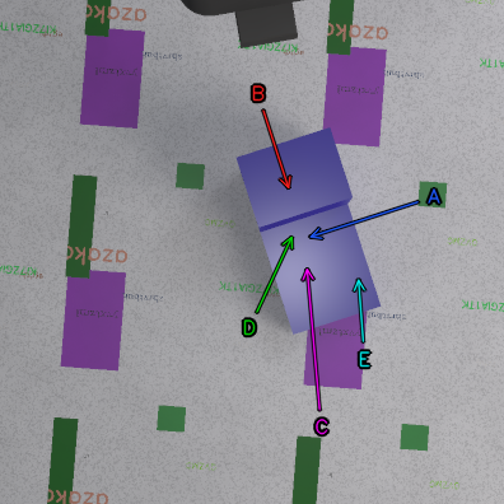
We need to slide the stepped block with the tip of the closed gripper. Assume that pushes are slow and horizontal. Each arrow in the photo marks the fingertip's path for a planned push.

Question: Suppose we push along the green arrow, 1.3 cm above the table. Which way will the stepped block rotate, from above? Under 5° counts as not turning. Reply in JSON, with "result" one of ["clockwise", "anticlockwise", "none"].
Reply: {"result": "anticlockwise"}
